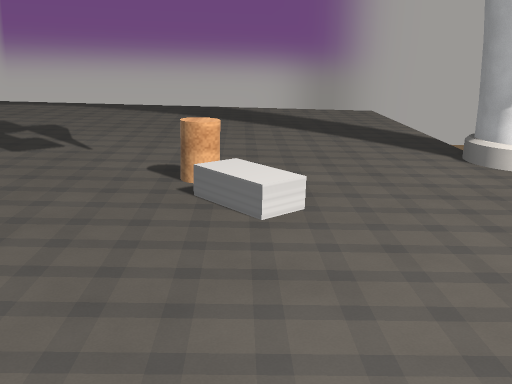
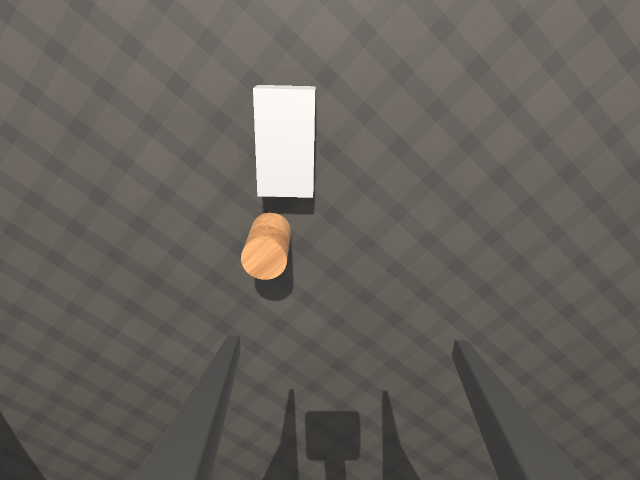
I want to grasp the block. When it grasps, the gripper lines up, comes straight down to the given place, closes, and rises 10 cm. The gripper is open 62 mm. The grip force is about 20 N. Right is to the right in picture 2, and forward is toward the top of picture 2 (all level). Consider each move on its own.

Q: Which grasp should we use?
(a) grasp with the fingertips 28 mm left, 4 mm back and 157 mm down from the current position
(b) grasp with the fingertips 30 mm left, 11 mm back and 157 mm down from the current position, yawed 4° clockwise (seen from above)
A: (a)

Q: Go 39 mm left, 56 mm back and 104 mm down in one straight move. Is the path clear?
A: Yes

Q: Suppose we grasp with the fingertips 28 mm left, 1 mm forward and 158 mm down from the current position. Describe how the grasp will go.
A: It's held firmly, and lifts cleanly.

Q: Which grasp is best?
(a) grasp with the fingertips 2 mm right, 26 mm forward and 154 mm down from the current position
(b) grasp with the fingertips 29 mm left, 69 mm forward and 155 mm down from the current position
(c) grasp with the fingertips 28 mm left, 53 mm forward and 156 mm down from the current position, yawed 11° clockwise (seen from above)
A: (c)

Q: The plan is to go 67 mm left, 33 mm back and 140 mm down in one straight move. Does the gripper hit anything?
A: Yes.

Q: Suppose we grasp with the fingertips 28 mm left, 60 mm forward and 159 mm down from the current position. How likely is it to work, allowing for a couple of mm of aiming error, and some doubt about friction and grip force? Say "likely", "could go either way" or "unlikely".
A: could go either way
